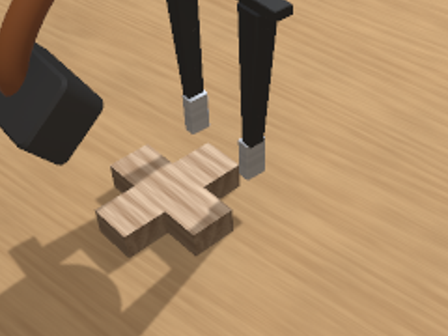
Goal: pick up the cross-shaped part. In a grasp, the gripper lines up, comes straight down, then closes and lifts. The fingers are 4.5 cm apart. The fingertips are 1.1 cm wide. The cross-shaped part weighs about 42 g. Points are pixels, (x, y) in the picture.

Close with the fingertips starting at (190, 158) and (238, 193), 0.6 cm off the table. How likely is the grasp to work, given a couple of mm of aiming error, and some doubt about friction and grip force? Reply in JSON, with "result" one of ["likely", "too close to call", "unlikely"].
{"result": "likely"}
